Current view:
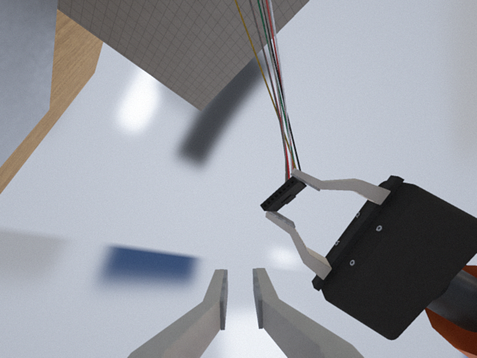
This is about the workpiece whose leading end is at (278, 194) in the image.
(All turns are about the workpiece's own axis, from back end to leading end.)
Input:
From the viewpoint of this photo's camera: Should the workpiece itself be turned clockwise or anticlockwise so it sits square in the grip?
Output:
anticlockwise
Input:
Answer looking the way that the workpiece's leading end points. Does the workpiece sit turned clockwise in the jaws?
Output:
no
